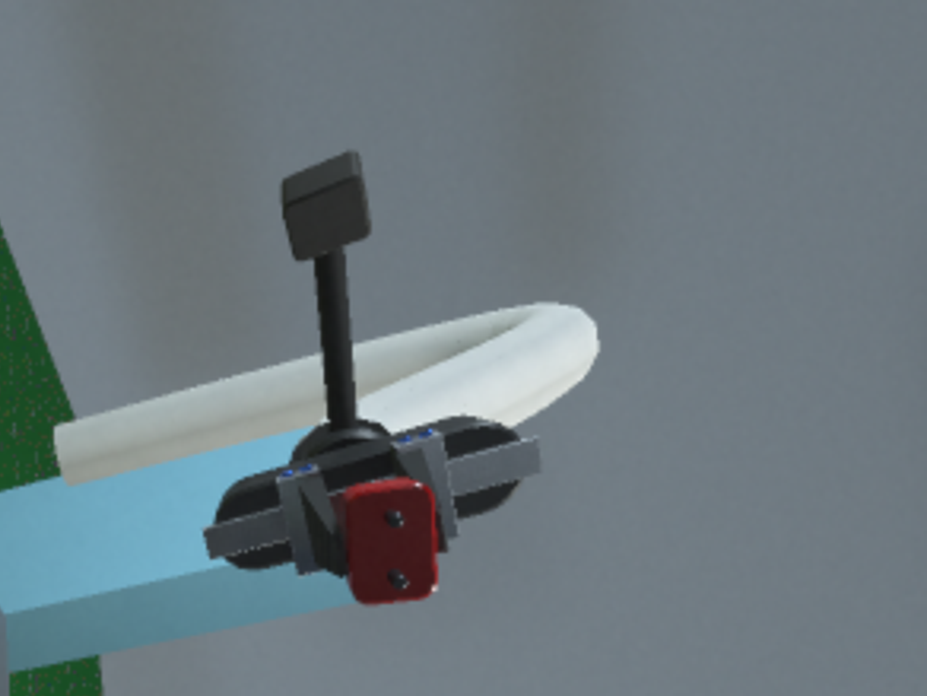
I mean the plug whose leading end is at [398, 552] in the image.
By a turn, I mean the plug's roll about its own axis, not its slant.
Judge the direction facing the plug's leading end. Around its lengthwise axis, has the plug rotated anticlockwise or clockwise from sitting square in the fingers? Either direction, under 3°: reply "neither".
Clockwise
